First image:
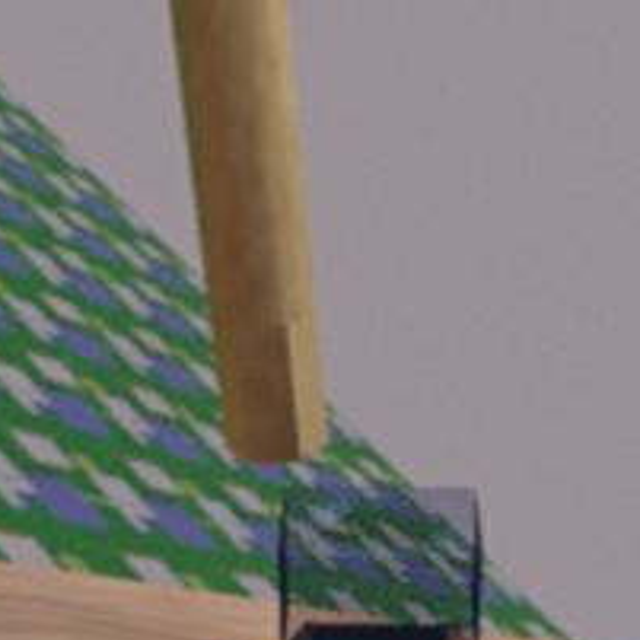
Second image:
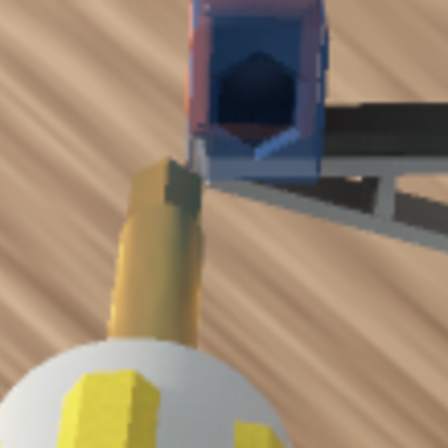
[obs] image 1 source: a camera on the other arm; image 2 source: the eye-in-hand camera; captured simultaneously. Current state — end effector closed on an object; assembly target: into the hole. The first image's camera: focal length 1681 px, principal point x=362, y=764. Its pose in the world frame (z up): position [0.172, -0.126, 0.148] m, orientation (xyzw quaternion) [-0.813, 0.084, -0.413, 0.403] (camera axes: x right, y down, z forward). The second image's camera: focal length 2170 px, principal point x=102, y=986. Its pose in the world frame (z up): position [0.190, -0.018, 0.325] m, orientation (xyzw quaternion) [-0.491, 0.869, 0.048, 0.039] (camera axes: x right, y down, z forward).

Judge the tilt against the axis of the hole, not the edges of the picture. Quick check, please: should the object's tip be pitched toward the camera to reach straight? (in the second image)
No
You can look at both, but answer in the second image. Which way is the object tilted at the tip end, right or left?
Right
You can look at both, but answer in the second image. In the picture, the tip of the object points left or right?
right
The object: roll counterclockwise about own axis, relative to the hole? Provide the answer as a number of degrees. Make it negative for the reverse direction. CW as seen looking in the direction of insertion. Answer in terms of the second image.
0
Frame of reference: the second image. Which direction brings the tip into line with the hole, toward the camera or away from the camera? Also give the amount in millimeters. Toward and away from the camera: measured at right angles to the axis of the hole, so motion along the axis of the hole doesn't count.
7 mm toward
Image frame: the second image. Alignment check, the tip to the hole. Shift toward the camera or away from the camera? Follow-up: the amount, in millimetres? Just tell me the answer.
7 mm toward
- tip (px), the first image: x=278, y=451
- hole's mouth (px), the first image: x=380, y=520
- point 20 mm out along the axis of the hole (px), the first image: x=382, y=224
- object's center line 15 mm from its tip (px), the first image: x=254, y=240
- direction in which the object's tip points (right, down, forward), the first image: [0.08, 0.87, 0.48]
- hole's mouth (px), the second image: x=257, y=106
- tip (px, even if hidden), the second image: x=167, y=193
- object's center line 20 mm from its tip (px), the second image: x=156, y=296
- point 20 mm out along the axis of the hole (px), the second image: x=263, y=184
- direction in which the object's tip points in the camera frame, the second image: [0.07, -0.70, 0.71]
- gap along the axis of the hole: 2 mm
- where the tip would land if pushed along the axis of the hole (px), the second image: x=167, y=186
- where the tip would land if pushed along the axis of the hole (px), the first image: x=278, y=476
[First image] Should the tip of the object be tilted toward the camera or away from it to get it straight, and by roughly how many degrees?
Away from the camera, 2°
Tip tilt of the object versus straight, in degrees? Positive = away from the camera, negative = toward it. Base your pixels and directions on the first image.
-2°
